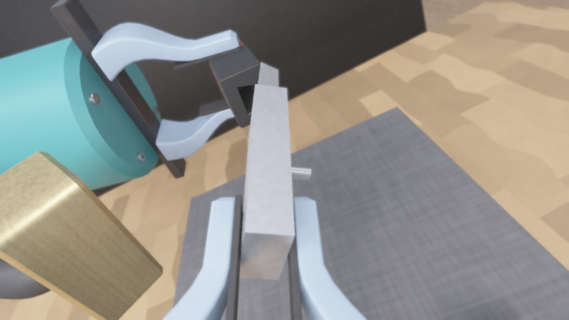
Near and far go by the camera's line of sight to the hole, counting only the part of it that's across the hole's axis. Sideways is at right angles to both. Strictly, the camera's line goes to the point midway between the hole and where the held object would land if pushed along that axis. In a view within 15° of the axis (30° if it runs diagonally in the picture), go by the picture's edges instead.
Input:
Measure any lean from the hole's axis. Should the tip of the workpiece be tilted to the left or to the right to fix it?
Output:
The tip should be tilted to the left.

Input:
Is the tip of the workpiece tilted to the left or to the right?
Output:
The tip is tilted to the right.

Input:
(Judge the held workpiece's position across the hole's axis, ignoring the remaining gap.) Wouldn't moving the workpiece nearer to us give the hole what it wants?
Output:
No

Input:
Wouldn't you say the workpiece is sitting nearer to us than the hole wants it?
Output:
Yes

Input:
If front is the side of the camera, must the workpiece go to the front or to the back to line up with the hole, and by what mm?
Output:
To the back, 7.7 mm.

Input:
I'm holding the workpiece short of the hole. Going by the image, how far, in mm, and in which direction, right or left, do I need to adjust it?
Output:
9.9 mm, left

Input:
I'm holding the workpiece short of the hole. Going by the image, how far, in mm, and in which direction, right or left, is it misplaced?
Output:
9.9 mm, right

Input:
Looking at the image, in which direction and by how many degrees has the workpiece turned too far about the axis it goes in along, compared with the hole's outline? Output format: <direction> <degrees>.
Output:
clockwise 23

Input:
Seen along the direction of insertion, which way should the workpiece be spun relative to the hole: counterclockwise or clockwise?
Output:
It should be spun counterclockwise.
